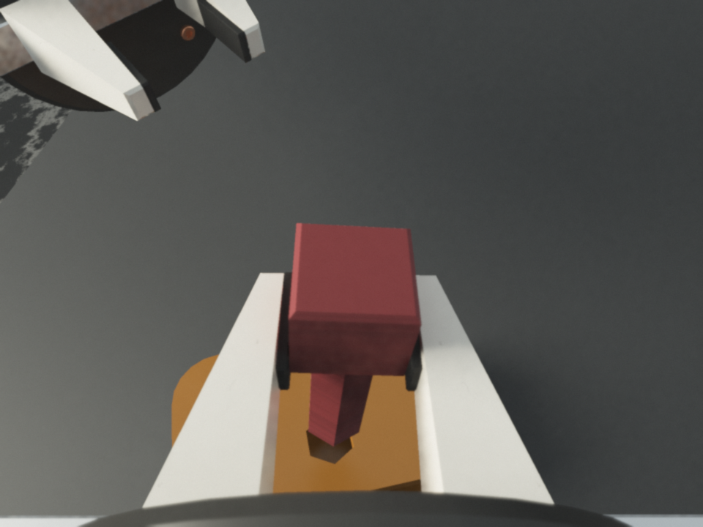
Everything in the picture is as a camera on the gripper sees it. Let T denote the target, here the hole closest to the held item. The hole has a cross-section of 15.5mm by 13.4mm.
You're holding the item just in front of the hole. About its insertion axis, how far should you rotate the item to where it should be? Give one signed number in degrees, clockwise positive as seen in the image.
-12°

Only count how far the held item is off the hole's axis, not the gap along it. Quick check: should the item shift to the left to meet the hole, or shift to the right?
It should shift to the left.

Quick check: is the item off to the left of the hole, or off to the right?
It's off to the right.

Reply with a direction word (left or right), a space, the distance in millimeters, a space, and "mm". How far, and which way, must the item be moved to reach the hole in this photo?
left 1.1 mm

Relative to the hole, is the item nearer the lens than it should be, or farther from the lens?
Nearer

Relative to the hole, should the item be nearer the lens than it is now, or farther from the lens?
Farther

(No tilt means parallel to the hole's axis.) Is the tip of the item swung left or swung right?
It's swung left.
